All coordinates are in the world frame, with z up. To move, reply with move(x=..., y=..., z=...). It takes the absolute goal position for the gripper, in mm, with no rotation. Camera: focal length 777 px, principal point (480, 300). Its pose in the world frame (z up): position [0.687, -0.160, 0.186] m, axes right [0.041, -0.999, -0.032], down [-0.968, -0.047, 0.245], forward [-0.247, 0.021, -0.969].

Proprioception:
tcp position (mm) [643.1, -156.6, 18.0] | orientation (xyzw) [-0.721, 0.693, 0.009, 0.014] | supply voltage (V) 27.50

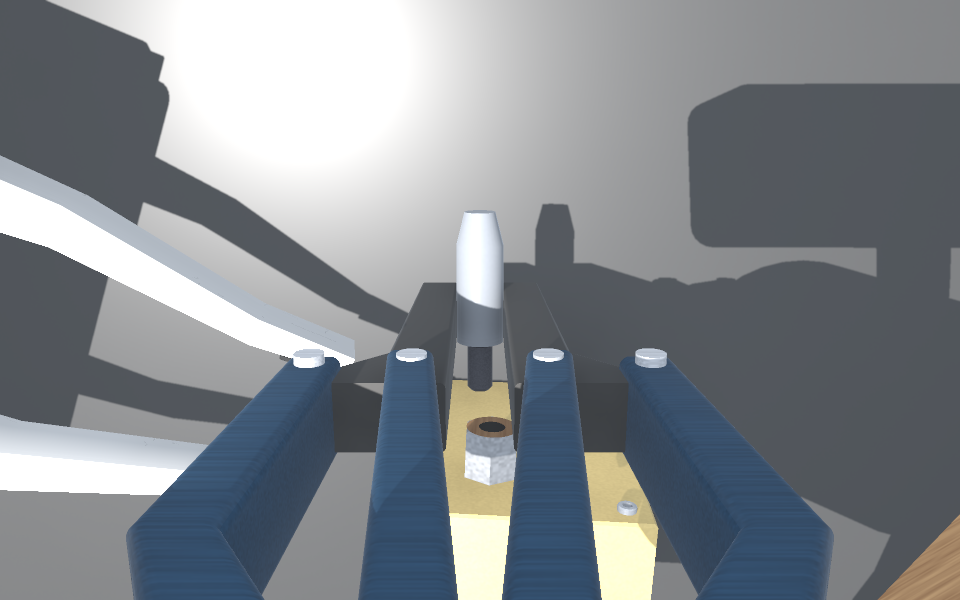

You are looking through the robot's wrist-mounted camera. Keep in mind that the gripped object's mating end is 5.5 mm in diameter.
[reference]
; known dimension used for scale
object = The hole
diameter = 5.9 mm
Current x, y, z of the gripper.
[643.1, -156.6, 18.0]
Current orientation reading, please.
[-0.721, 0.693, 0.009, 0.014]
